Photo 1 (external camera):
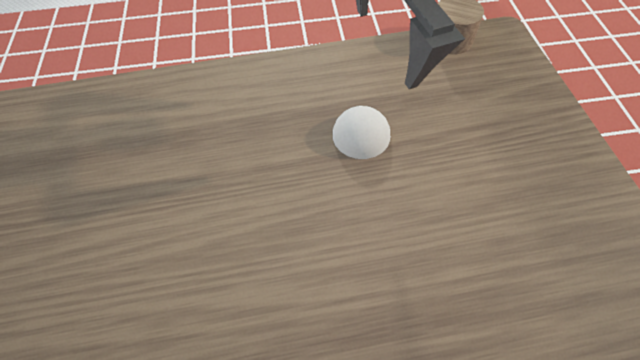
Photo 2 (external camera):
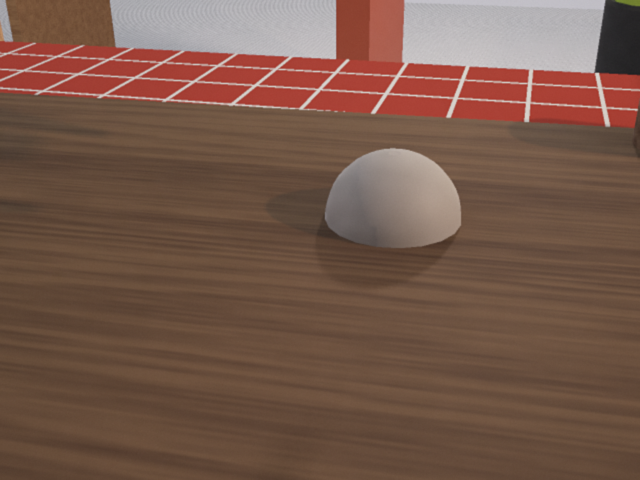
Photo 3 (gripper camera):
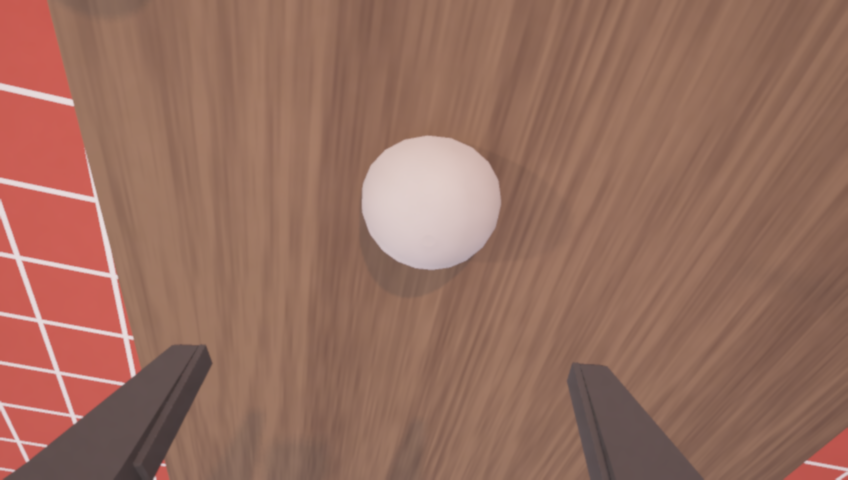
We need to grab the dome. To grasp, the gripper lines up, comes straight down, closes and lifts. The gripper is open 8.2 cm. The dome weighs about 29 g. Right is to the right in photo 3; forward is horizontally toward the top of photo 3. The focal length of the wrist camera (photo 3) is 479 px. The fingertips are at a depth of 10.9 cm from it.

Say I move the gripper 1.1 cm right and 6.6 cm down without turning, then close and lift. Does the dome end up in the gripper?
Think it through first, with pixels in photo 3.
Open fingertips: (322, 205) and (563, 214)
Their height above the table: 3.2 cm
Way in: clear.
Between the pads: nothing. They close 0.7 cm short of it.
Answer: No

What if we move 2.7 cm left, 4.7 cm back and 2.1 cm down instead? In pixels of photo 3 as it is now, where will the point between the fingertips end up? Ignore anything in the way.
(318, 403)

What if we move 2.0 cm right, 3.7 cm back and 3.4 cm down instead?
(463, 358)
